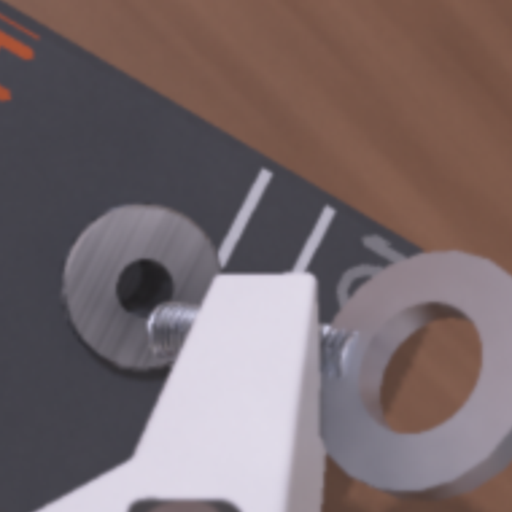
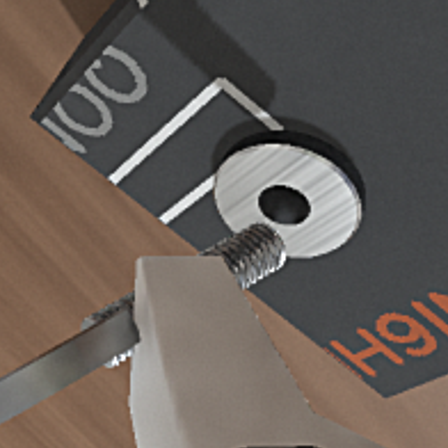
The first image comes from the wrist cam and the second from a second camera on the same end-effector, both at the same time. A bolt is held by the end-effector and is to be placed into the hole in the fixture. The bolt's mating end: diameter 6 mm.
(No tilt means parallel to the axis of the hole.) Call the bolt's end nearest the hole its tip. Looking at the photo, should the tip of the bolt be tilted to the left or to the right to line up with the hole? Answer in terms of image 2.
To the left.

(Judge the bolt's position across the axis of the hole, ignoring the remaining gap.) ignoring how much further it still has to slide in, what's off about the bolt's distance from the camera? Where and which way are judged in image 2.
it's too close
